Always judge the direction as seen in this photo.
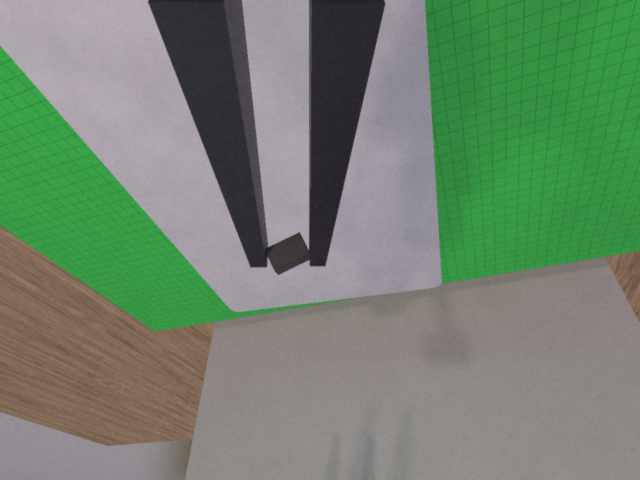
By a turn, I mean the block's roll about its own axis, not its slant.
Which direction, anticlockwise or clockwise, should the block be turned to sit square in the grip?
Clockwise
